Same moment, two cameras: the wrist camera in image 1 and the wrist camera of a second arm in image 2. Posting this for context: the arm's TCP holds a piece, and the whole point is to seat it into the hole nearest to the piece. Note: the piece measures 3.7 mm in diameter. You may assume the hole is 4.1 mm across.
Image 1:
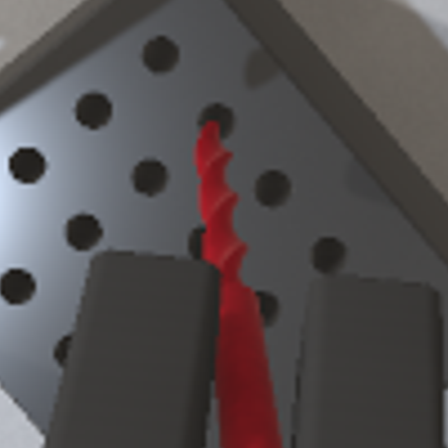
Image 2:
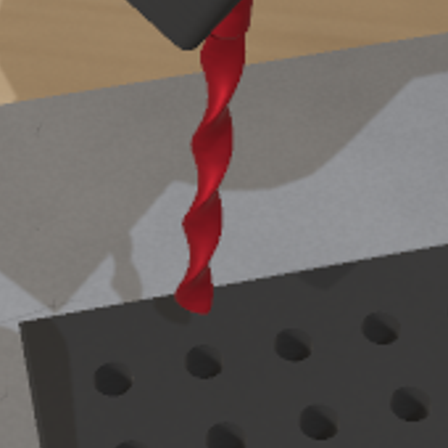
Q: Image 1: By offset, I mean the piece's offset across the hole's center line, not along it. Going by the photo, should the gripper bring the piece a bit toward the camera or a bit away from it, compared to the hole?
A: A bit away from the camera, 1.5 mm.

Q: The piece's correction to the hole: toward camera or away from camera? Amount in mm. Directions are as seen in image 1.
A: Away from camera, 1.5 mm.

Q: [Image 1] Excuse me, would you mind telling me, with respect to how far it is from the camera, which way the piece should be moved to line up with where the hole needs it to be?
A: Farther from the camera

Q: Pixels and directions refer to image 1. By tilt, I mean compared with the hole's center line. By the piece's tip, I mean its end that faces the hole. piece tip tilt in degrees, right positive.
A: -8

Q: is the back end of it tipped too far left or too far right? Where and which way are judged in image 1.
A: right
